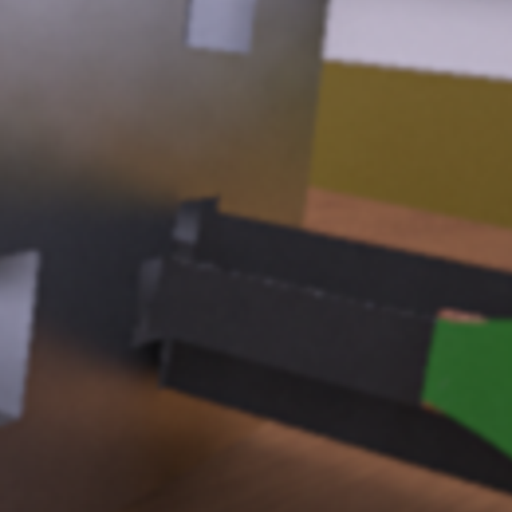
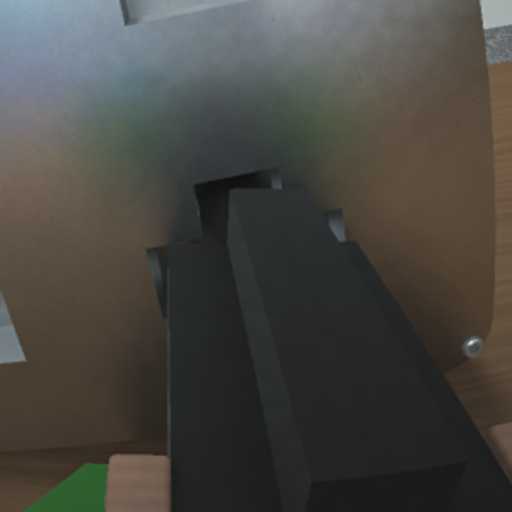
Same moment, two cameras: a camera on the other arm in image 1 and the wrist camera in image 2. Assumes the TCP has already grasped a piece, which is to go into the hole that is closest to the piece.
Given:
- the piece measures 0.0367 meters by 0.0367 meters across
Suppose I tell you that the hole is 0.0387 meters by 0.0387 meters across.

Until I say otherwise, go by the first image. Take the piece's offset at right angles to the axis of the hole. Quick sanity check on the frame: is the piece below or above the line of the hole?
Below
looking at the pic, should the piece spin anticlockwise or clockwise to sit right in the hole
anticlockwise
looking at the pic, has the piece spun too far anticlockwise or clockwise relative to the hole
clockwise
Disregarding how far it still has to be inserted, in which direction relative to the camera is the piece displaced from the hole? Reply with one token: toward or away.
away
